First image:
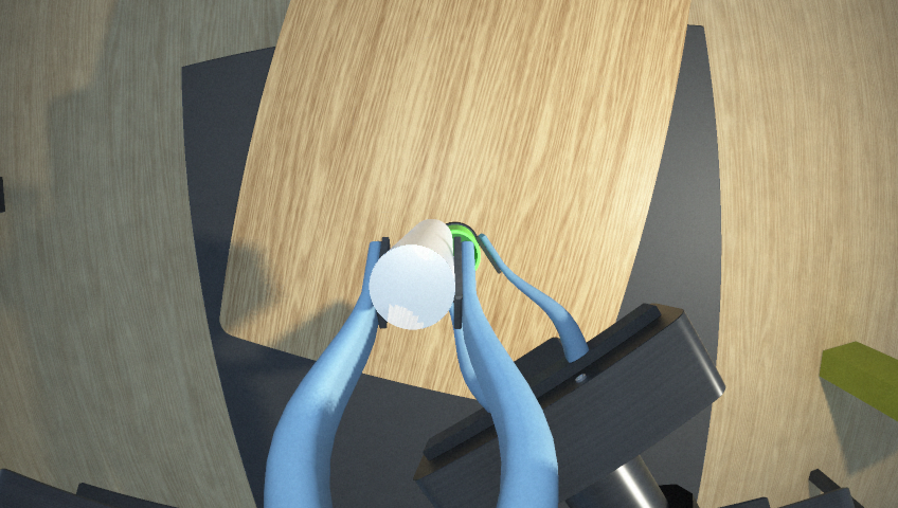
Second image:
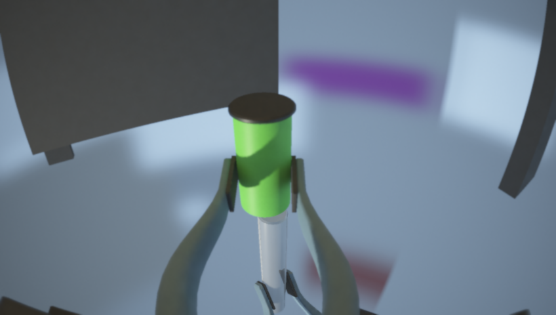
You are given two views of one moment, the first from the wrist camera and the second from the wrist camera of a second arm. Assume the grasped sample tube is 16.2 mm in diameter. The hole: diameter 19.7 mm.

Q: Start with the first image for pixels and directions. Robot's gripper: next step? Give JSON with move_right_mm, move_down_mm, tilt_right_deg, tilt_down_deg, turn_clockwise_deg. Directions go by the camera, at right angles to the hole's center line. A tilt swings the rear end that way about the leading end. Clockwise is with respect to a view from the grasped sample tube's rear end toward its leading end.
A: {"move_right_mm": 8.9, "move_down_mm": 8.6, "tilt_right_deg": -1, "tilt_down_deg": -1, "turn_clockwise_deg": 0}
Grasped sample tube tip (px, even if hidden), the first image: (431, 239)
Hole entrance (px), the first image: (454, 255)
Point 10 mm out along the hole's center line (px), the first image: (454, 258)
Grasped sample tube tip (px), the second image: (272, 212)
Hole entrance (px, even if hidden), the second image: (265, 200)
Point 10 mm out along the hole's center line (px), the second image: (266, 216)
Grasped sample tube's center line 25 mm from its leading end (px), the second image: (273, 243)
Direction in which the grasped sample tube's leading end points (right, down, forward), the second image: [0.01, -0.85, -0.53]
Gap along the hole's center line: 19 mm
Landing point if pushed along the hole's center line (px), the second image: (272, 184)
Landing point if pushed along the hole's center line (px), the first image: (433, 236)
